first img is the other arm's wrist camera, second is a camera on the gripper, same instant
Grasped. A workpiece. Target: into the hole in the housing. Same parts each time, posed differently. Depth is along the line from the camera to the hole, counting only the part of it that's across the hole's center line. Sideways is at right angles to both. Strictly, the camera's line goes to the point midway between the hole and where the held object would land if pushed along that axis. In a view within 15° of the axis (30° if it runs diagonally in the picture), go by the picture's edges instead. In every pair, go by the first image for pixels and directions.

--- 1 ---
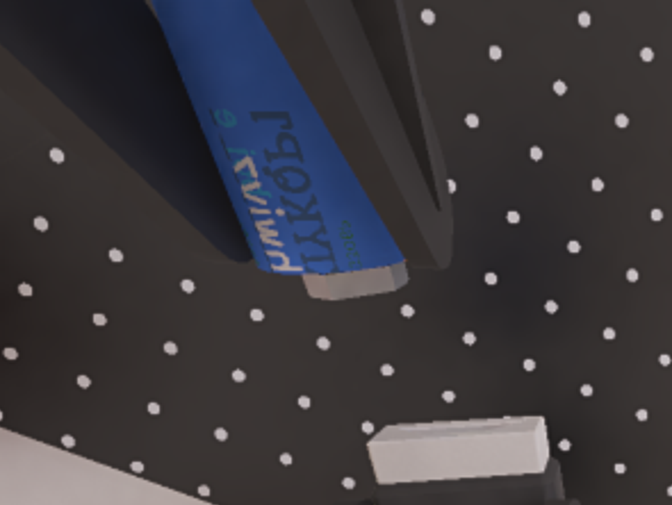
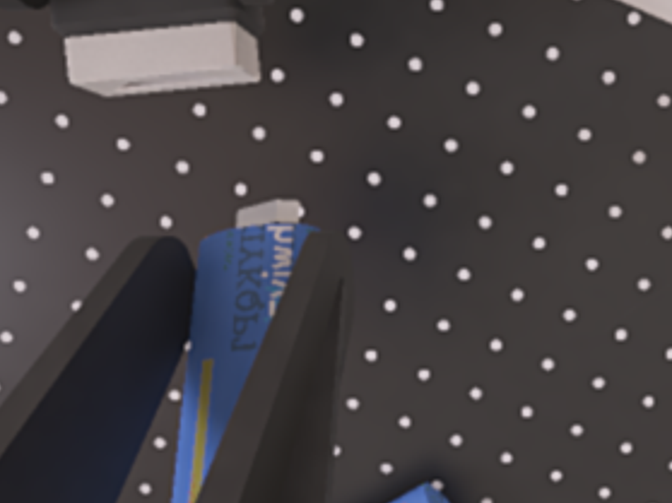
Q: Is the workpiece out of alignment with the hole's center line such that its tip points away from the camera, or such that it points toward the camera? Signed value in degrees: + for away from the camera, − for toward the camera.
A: 17.9
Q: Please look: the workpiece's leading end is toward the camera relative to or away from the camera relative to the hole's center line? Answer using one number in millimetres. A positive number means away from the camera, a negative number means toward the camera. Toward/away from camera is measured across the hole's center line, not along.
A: 8
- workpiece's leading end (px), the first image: (363, 292)

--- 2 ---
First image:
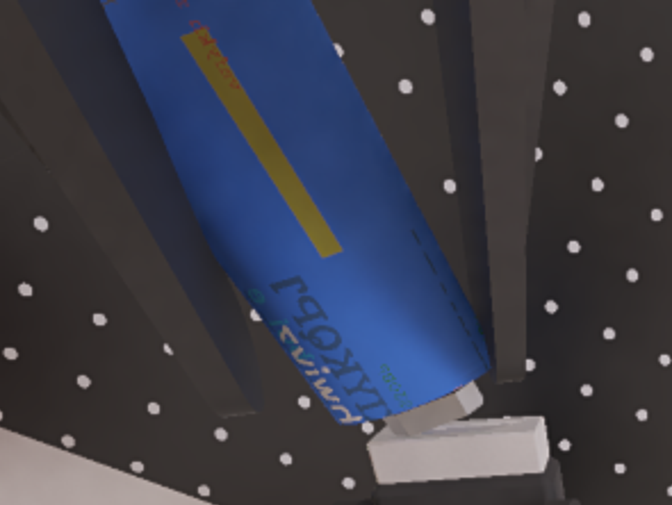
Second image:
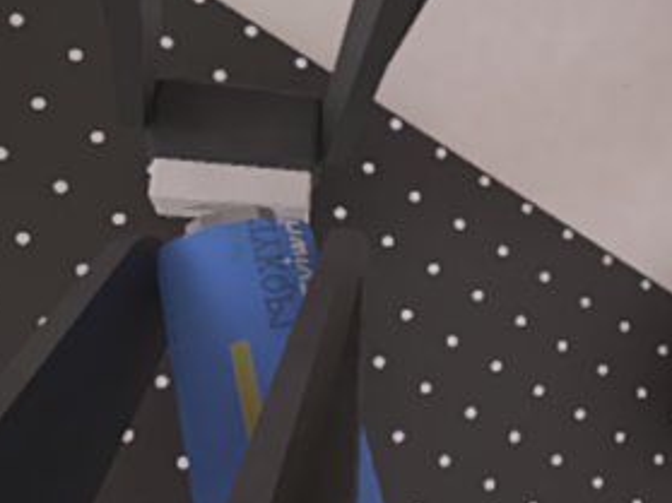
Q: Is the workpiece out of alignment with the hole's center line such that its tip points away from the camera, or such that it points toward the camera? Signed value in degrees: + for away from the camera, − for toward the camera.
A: 8.2
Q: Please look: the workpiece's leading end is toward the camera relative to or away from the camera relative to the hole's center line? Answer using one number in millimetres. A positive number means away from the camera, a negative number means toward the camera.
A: -9
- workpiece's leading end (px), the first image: (439, 422)

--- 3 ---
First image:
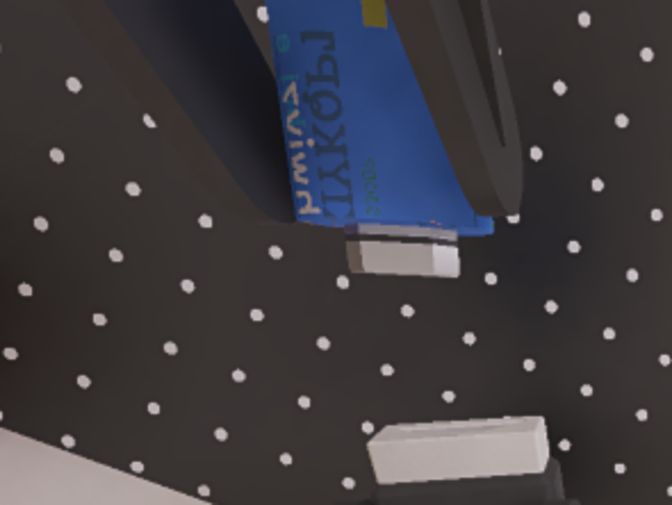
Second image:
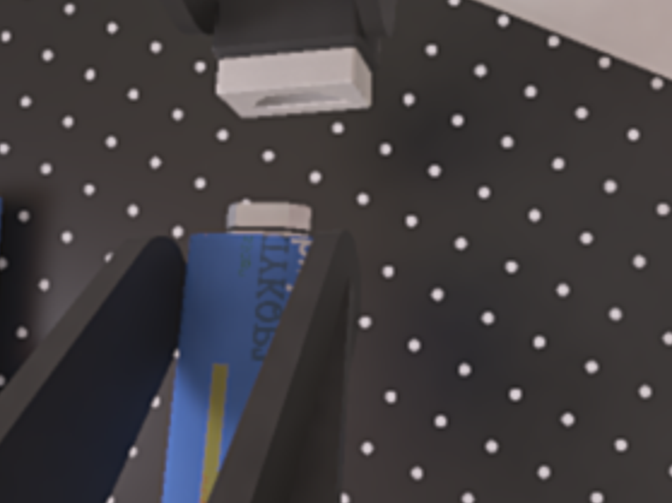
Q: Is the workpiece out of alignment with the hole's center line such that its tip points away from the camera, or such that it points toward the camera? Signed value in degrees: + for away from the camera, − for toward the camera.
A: -6.9
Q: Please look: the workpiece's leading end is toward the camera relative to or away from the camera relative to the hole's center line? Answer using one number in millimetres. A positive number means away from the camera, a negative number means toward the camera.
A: -9
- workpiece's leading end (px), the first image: (402, 274)
